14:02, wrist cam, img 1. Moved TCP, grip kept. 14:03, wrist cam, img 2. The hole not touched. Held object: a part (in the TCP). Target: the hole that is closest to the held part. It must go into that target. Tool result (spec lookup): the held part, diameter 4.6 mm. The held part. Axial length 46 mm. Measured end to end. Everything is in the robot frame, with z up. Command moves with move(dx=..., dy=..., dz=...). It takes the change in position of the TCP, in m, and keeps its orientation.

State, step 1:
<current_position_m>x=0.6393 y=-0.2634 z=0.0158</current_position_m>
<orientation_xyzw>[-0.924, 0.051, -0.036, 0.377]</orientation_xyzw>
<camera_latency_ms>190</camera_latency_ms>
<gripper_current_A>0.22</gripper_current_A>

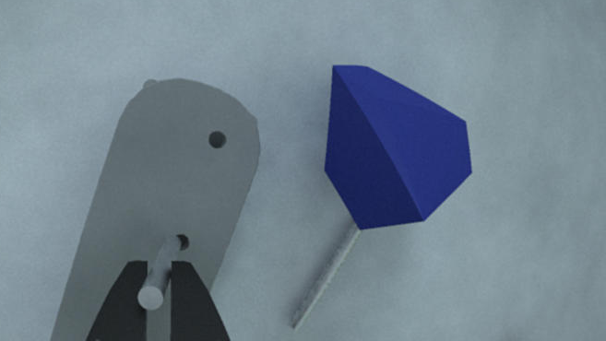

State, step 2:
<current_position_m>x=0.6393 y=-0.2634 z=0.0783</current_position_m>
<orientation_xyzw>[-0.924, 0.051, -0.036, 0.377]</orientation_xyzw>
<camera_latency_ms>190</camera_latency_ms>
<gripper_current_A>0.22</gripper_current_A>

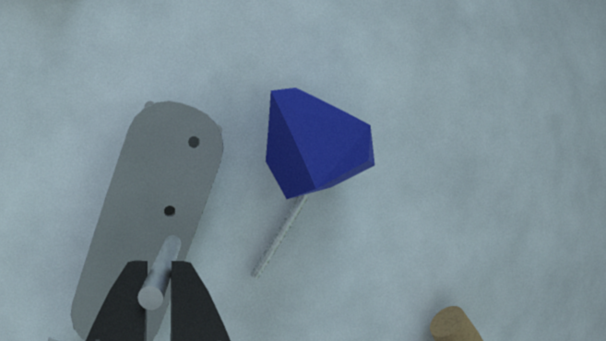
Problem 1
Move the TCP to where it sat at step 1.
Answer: move(dx=0.0000, dy=0.0000, dz=-0.0625)
